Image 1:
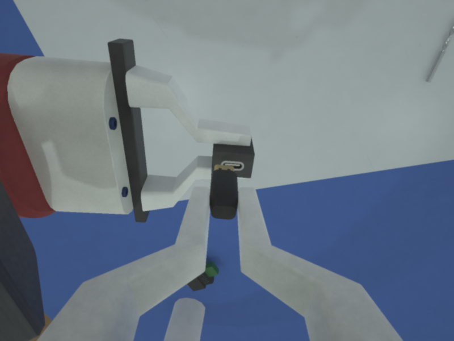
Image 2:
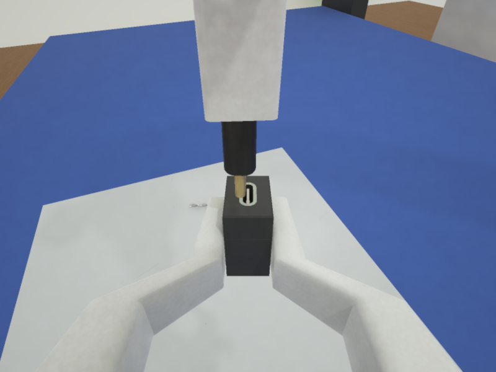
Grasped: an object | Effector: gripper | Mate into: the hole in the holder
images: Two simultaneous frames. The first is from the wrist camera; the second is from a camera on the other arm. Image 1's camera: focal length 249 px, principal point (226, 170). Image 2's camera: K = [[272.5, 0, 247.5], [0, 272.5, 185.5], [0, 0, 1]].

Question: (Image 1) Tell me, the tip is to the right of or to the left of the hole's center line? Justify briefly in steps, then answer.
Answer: Tip at (224, 167), hole at (232, 165)
Gap along the axis ≈ 4.7 mm
Pushed straight in, it lands at (224, 161)
Its miss has a component of 8.1 px to the left
Scale that way ≈ 2.25 px/mm
Offset = 8.1 / 2.25 = 3.6 mm
So: Left
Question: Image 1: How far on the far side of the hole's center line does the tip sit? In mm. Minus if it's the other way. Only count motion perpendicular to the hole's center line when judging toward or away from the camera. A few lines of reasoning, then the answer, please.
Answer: Image 1: tip at (224, 167), hole at (232, 165)
Image 2: tip at (240, 188), hole at (247, 193)
Let g be the gap along the axis, d the offset away from image 1's camera, and s the offset to the right in image 1
s ≈ -3.6 mm
In image 1 it looks 0.6 mm out along the axis: 0.53 g + 0.85 d + 0.03 s = 0.6
In image 2 it looks 1.4 mm out along the axis: 0.79 g + 0.06 d + 0.61 s = 1.4
Solving: g = 4.7 mm, d = -2.1 mm
So: -2.1
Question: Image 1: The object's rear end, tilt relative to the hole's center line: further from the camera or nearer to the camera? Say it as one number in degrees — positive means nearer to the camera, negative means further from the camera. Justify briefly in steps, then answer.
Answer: If it were straight, the object would be seen about 32° from end-on
It's seen about 32° from end-on
Its rear end leans 32 - 32 = 0°
So: 0
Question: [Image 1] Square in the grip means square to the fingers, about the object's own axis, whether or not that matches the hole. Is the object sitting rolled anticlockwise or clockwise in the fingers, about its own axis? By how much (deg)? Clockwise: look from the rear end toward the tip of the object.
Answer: 6° clockwise
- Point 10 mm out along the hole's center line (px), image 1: (232, 178)
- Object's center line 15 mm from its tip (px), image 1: (223, 188)
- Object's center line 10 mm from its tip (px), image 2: (240, 153)
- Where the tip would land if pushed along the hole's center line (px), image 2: (241, 202)
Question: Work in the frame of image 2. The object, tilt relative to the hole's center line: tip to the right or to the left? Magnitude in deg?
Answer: 0°
